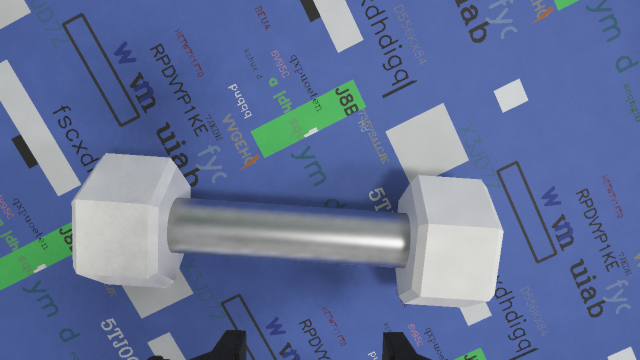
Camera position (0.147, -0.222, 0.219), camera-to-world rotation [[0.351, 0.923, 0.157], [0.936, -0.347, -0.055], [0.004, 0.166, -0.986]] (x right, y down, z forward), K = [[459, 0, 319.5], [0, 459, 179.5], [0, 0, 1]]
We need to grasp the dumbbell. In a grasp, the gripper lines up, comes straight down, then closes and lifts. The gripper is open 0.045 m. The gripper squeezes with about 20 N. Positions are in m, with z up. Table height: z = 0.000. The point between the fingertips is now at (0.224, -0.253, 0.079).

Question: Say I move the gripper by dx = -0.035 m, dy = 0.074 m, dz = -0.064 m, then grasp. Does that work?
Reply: No

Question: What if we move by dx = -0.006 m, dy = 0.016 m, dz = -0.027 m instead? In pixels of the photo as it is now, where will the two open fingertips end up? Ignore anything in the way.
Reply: (289, 291) and (405, 292)

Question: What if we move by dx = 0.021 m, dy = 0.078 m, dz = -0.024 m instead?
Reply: (467, 301) and (584, 303)
